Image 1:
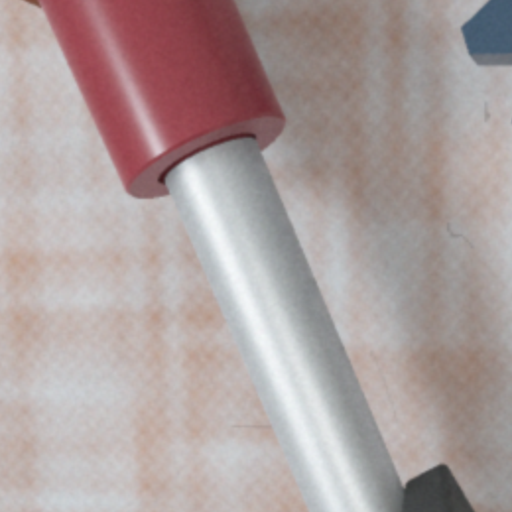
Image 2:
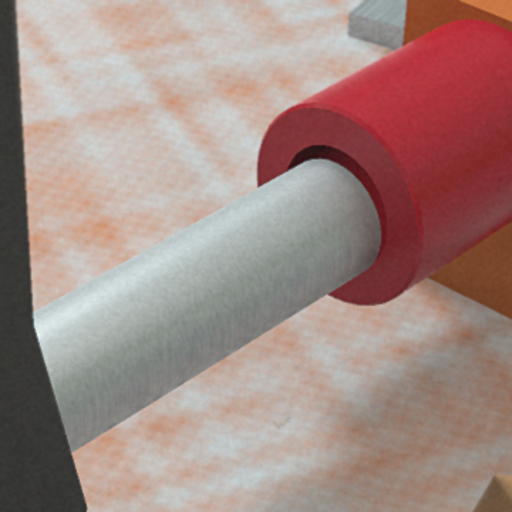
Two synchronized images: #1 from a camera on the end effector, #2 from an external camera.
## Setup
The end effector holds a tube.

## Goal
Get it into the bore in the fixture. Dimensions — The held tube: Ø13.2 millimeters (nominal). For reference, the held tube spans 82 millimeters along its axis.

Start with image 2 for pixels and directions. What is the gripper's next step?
Shift the tube 1 mm toward the top of the picture and 1 mm to the near side. Then guide it straight in.
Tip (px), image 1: [211, 161]
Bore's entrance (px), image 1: [207, 159]
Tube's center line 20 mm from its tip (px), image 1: [272, 305]
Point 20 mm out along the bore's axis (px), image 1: [271, 303]
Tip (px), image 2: [333, 217]
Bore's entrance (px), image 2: [335, 208]
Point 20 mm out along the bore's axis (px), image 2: [207, 284]
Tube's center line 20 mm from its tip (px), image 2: [204, 293]
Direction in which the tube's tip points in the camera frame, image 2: [0.67, -0.48, 0.56]
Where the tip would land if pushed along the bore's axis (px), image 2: [334, 216]
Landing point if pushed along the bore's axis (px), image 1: [210, 160]
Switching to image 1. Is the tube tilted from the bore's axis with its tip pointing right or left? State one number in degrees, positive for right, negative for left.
+1
